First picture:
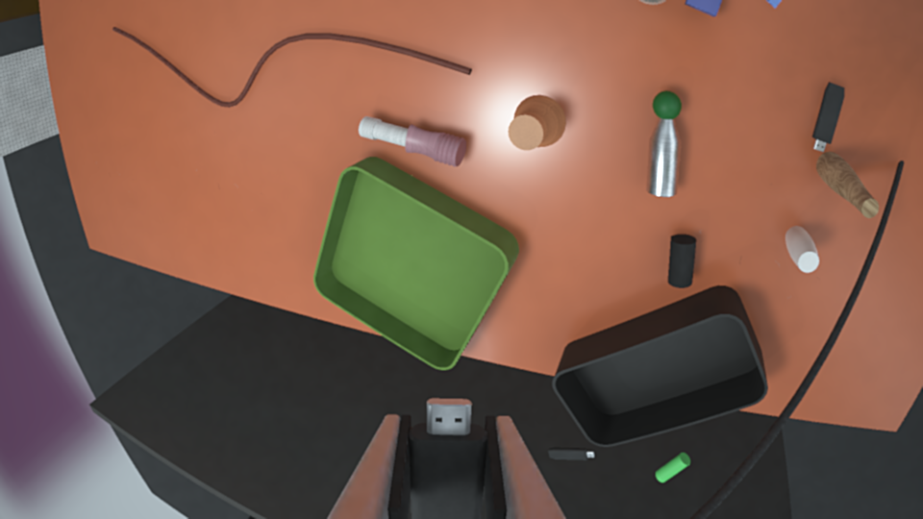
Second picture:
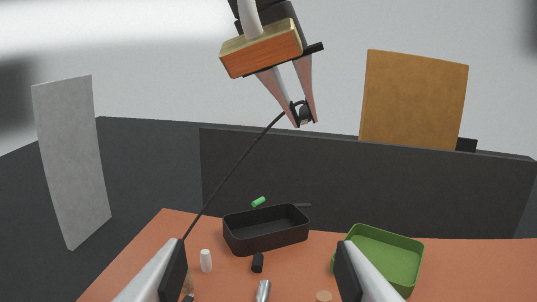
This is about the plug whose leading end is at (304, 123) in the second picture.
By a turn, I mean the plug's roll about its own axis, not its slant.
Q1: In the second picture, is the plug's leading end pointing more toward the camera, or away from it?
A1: Toward
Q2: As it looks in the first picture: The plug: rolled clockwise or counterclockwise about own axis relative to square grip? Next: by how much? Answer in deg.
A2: 0°
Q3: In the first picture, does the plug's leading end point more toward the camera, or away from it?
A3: Toward
